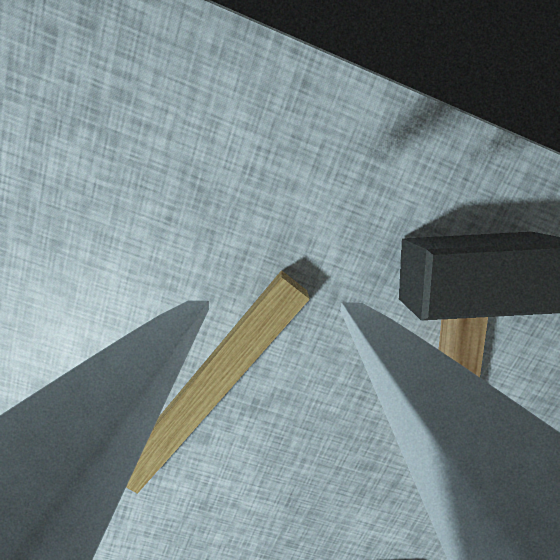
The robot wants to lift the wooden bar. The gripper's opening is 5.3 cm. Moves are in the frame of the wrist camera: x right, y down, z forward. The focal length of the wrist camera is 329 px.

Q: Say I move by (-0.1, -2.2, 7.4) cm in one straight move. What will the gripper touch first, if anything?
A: Nothing

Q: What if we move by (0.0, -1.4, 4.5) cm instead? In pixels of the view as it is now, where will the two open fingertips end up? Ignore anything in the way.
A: (227, 272) and (325, 274)

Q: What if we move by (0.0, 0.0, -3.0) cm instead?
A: (188, 312) and (358, 314)
